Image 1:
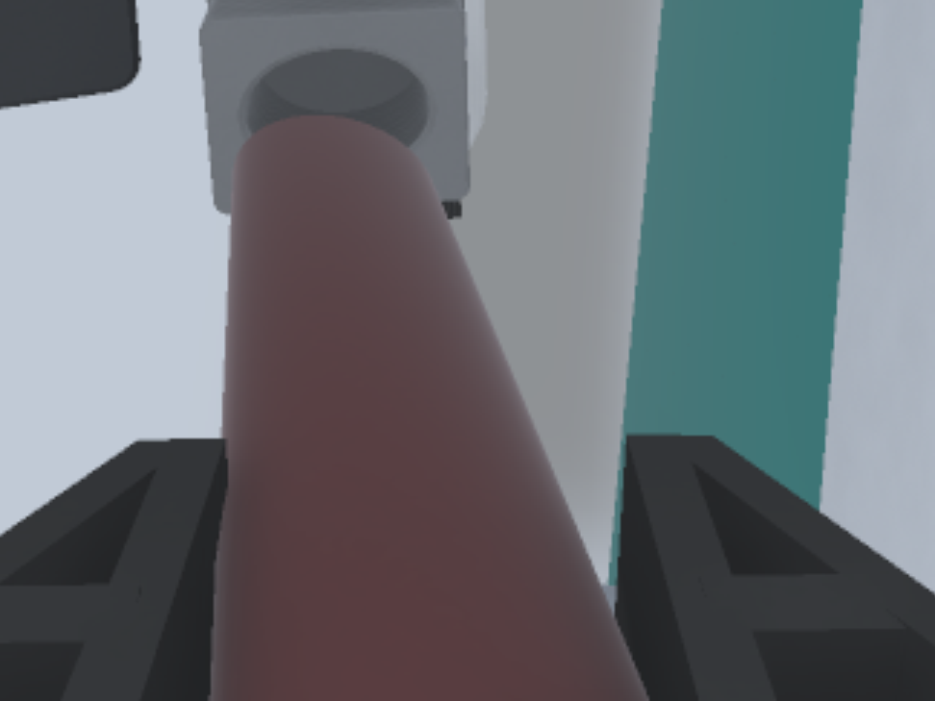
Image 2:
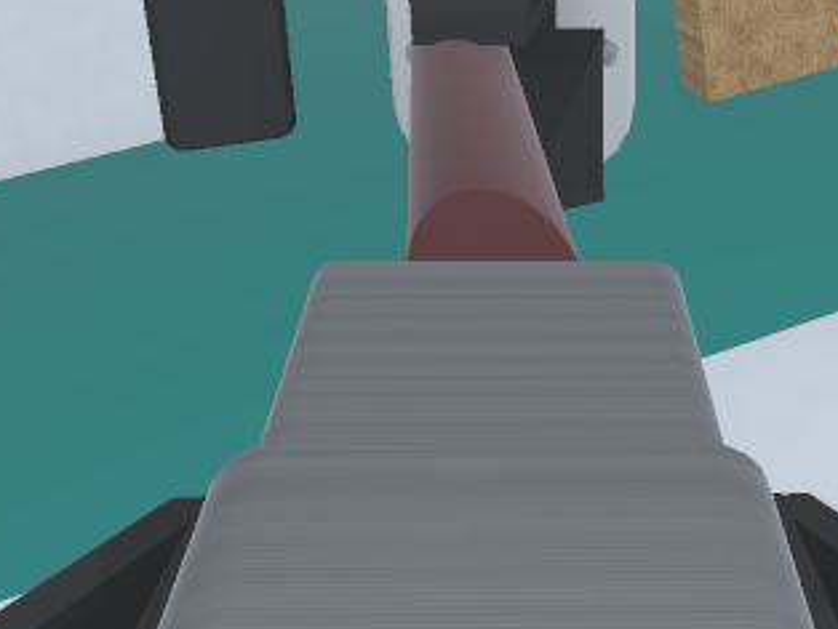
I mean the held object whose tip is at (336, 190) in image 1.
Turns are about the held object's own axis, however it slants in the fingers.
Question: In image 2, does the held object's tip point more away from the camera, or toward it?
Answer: toward
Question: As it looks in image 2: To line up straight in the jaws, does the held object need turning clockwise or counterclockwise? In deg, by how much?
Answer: clockwise, 22 degrees
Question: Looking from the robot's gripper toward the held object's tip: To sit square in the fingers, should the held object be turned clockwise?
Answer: no
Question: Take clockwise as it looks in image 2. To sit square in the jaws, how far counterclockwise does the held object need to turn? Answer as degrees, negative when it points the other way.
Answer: -22
